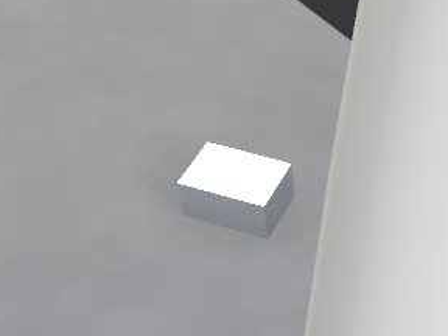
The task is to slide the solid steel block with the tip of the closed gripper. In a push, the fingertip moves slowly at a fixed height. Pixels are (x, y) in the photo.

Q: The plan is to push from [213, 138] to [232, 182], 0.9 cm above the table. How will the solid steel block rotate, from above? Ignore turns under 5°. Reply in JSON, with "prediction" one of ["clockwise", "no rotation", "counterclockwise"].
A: {"prediction": "counterclockwise"}
